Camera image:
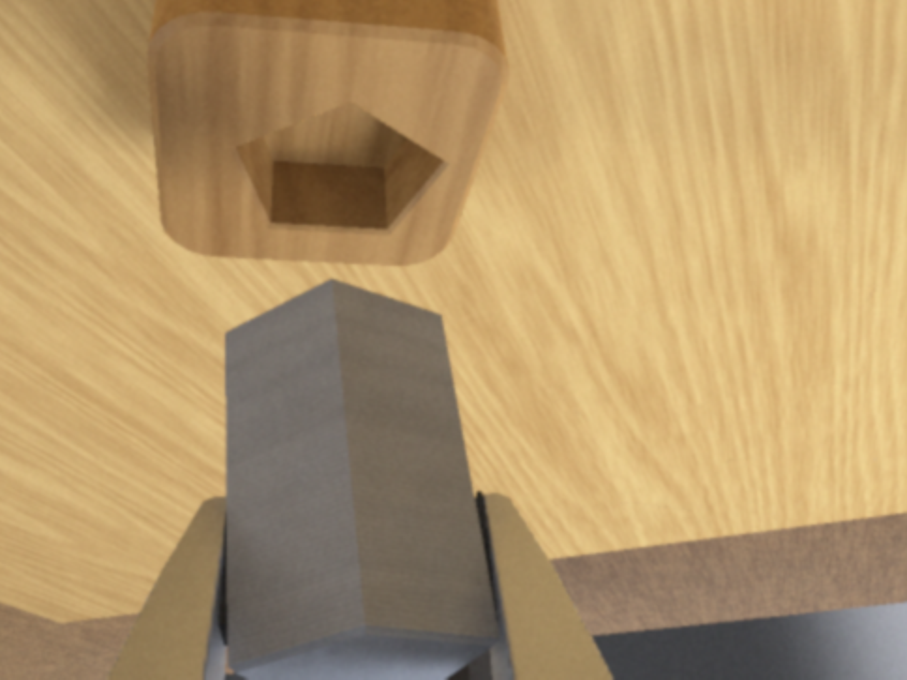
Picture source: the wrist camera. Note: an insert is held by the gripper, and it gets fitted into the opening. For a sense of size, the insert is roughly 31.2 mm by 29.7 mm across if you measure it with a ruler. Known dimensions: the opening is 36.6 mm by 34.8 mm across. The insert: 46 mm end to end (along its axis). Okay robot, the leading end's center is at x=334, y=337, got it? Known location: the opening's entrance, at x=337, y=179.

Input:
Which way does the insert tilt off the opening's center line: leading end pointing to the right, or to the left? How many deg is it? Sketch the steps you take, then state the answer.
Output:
Leading end at x=334, y=337
30 mm back along its center line: x=353, y=538
If it were straight, that would be at x=335, y=542
The difference has a component of 17.8 px to the right
At about 7.77 px/mm, that's 17.8 / 7.77 = 2.3 mm
Its tail end leans asin(2.3 / 30) = 4° that way, so its leading end points to the left
Final answer: Left, 4 degrees
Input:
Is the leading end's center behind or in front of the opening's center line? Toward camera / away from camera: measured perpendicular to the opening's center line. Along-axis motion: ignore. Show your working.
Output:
Leading end at x=334, y=337, opening at x=337, y=179
Gap along the axis ≈ 37.0 mm
Pushed straight in, it lands at x=333, y=148
Its miss has a component of 31.0 px toward the viewer
Scale that way ≈ 3.66 px/mm
Offset = 31.0 / 3.66 = 8.5 mm
Final answer: In front
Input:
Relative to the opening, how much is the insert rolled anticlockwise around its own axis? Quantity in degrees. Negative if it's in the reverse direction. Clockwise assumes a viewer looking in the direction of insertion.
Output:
7
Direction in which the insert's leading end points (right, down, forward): [-0.10, -0.79, 0.61]
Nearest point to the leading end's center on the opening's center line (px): x=339, y=364
